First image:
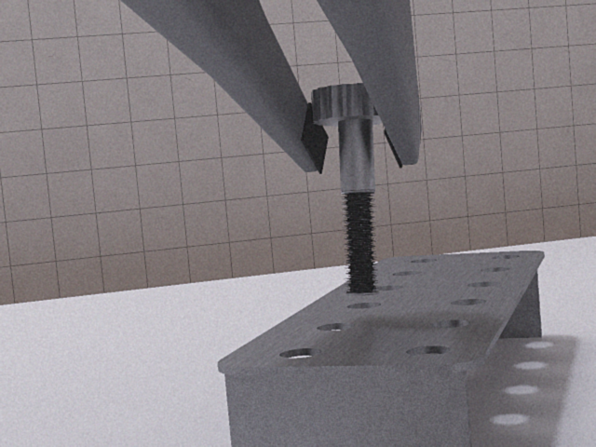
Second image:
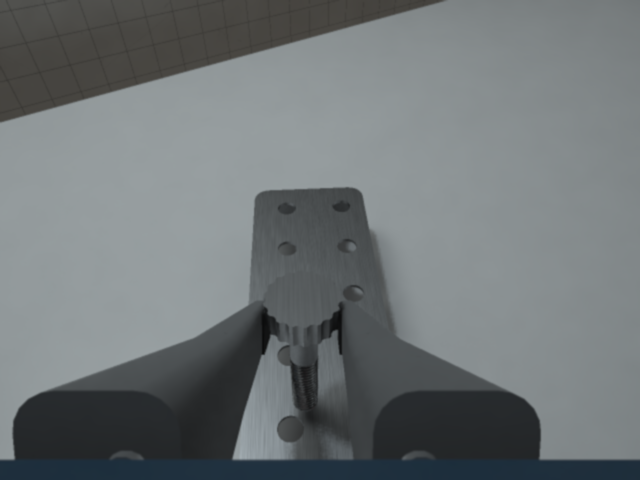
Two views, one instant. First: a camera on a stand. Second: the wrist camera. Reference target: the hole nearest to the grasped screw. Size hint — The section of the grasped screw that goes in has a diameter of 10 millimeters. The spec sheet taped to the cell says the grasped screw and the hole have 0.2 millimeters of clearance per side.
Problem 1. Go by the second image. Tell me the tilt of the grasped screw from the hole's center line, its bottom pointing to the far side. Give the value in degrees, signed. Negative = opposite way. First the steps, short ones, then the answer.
Bottom at [305, 400]
50 mm back along its center line: [302, 312]
If it were straight, that would be at [301, 328]
The difference has a component of 16.3 px to the far side
At about 2.72 px/mm, that's 16.3 / 2.72 = 6.0 mm
Its top leans asin(6.0 / 50) = 7° that way, so its bottom points to the near side
Answer: -7

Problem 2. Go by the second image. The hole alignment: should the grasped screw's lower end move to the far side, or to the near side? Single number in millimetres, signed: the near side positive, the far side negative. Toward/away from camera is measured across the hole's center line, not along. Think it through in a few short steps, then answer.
The second image: bottom at [305, 400], hole at [290, 428]
The first image: bottom at [362, 294], hole at [335, 326]
Let g be the gap along the axis, d the offset away from the second image's camera, and s the offset to the right in the second image
s ≈ 6.6 mm
In the second image it looks 9.1 mm out along the axis: 0.37 g + 0.93 d - 0.04 s = 9.1
In the first image it looks 8.2 mm out along the axis: 0.98 g + 0.18 d - 0.04 s = 8.2
Solving: g = 7.3 mm, d = 7.2 mm
Answer: +7.2
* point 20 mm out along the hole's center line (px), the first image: [329, 253]
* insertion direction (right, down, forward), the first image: [0.09, 0.99, 0.09]
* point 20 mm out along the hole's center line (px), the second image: [287, 406]
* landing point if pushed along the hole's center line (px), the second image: [305, 408]
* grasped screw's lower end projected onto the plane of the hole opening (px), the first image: [364, 320]

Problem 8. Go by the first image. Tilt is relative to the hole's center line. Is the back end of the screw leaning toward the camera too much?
No

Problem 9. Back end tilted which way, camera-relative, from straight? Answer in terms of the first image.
Away from the camera.
